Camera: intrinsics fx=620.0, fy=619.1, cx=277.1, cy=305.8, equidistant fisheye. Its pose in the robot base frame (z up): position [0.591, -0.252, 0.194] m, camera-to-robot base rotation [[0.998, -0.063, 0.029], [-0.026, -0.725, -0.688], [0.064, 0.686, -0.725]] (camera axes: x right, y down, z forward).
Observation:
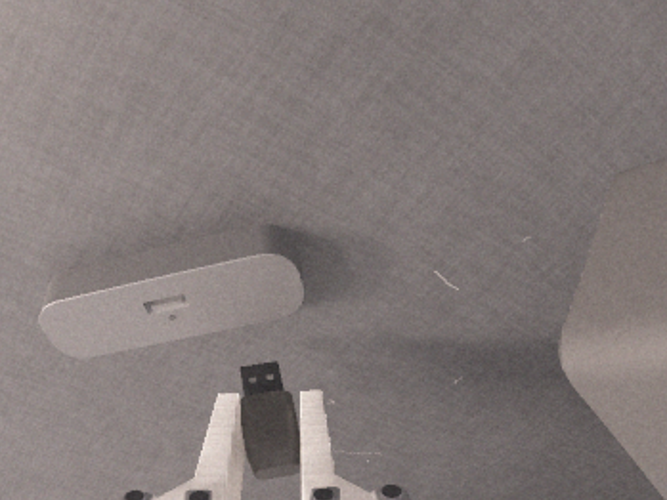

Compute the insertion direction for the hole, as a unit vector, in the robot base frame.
[0.00, 0.00, -1.00]

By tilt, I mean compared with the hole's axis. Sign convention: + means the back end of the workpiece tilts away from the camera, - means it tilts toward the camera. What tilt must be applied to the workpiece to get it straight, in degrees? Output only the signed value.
-6

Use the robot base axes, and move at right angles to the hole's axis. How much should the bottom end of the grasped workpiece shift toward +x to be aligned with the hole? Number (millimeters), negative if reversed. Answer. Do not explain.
-25.7

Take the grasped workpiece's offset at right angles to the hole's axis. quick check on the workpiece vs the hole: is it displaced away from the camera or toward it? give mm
away from the camera, 22.1 mm

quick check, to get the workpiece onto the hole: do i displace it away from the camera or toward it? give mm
toward the camera, 22.1 mm

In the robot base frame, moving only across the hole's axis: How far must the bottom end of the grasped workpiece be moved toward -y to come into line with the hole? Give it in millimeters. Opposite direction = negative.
-24.9

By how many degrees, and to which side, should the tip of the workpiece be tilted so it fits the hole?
6° to the right

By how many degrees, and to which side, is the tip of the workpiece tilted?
6° to the left

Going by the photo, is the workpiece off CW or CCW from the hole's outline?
It's off 9° CW.

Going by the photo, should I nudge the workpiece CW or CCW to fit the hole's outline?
Nudge it 9° CCW.

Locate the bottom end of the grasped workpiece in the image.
[259, 367]

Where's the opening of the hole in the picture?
[165, 304]

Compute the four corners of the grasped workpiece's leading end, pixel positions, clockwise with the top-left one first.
[239, 366], [277, 360], [278, 368], [240, 374]

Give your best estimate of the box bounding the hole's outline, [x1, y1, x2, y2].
[142, 293, 189, 315]

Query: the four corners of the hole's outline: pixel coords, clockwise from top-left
[142, 303], [183, 293], [189, 306], [148, 315]

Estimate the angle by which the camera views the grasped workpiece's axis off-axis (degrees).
56

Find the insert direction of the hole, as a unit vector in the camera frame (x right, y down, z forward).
[-0.06, -0.69, 0.73]

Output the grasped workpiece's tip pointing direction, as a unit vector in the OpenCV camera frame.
[-0.16, -0.76, 0.63]

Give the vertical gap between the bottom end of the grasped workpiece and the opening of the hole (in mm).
4.5

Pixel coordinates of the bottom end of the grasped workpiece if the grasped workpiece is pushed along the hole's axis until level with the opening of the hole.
[258, 356]
